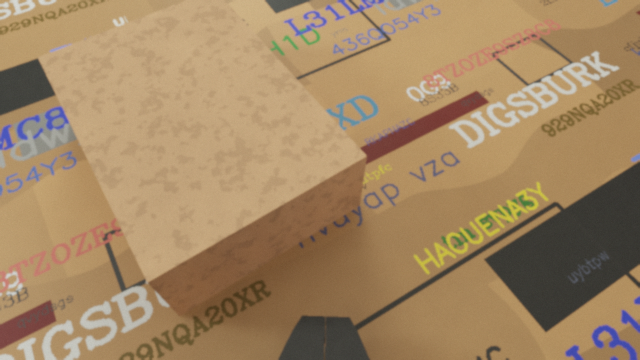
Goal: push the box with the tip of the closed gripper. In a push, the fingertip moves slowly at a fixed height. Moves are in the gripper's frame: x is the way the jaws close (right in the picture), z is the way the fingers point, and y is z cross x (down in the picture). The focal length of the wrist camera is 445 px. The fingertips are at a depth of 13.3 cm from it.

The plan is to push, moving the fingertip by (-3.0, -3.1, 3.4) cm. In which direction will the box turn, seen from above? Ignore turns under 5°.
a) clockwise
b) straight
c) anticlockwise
b

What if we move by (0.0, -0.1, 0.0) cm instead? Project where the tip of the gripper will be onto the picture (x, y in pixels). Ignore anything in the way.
(325, 323)

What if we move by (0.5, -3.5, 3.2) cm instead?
(345, 185)
